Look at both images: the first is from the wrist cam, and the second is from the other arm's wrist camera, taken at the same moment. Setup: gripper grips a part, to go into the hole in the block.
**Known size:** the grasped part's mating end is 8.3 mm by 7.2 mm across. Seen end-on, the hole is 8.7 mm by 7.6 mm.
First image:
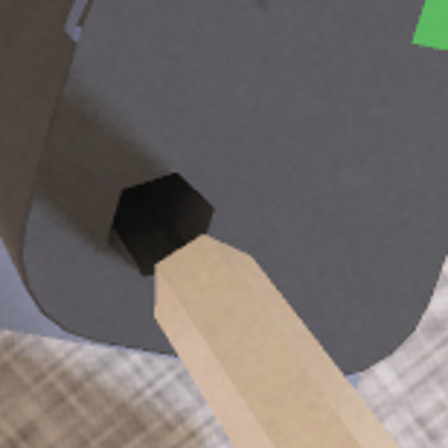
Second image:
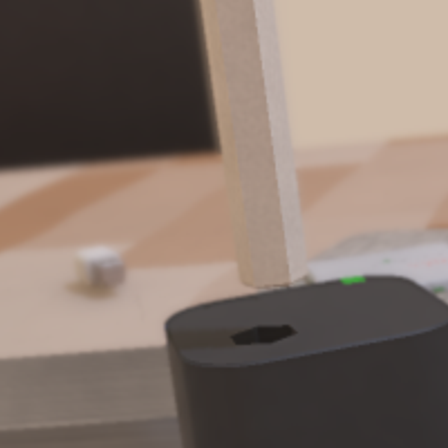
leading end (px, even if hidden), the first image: (201, 284)
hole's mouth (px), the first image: (160, 225)
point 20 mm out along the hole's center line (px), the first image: (235, 333)
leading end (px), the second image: (274, 281)
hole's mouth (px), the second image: (263, 334)
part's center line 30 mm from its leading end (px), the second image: (240, 25)
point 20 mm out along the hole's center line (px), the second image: (241, 171)
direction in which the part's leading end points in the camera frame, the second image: [0.12, 0.97, 0.23]
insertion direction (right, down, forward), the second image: [0.12, 0.97, 0.23]
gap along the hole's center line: 7 mm
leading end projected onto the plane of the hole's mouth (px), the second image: (282, 335)
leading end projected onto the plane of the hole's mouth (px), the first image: (177, 250)
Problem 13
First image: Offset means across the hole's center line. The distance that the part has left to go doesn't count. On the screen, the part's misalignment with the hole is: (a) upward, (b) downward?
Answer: (b) downward
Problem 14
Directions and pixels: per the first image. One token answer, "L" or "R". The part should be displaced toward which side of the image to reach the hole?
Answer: L
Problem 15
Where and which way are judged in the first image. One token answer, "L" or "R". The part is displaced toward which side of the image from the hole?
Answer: R
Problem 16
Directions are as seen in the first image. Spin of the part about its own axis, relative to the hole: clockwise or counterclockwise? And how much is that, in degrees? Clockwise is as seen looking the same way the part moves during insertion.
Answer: counterclockwise, 16 deg
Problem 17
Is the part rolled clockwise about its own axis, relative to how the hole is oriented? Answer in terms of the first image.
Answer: no
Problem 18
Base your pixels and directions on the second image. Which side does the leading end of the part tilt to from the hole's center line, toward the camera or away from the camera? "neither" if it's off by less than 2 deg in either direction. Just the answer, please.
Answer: neither
